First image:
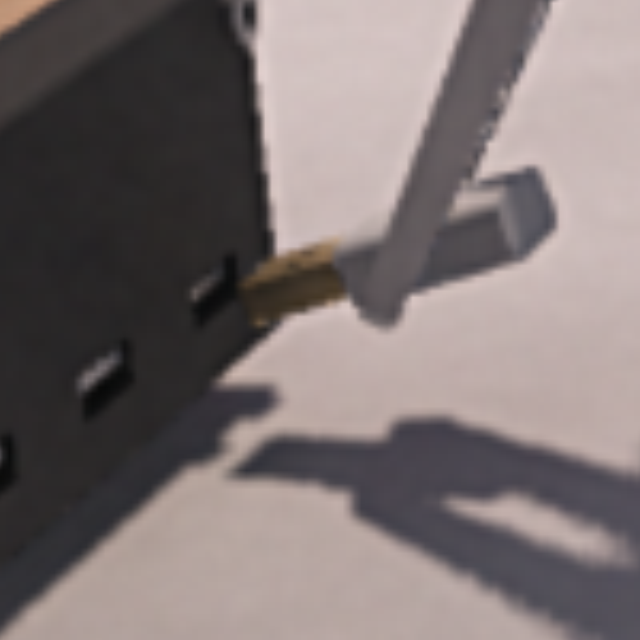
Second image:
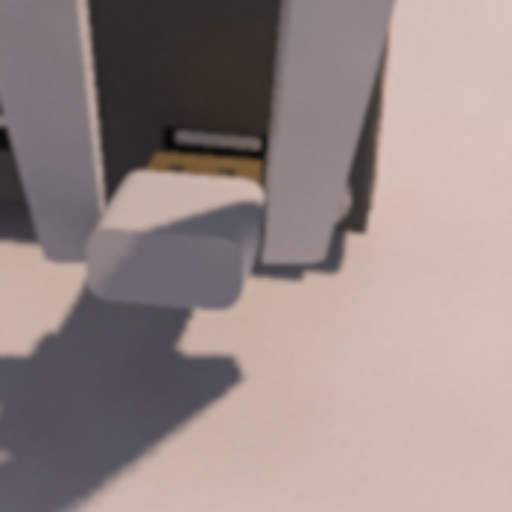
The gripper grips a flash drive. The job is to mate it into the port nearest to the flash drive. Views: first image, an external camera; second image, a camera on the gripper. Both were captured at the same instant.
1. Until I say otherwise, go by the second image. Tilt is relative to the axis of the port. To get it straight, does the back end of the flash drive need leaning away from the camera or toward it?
Away from the camera
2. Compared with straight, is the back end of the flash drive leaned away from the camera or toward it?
Toward the camera
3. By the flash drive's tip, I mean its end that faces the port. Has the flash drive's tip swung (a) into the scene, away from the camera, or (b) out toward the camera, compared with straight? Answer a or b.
a
